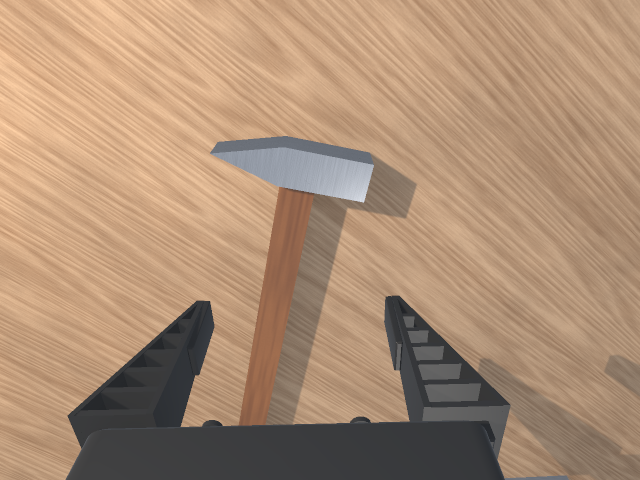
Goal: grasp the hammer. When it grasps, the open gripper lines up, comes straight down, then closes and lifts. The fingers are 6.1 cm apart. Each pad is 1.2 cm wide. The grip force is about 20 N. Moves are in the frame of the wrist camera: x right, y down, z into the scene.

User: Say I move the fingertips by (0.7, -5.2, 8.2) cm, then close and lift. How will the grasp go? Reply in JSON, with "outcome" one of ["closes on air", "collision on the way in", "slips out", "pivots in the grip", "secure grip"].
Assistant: {"outcome": "secure grip"}

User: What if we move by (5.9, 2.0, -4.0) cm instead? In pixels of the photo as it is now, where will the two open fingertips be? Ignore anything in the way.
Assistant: (399, 411) and (629, 406)

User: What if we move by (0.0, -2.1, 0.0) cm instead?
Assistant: (212, 253) and (384, 248)

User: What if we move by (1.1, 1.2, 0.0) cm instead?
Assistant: (243, 348) and (415, 344)

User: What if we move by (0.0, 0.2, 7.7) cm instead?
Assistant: (247, 294) and (363, 290)
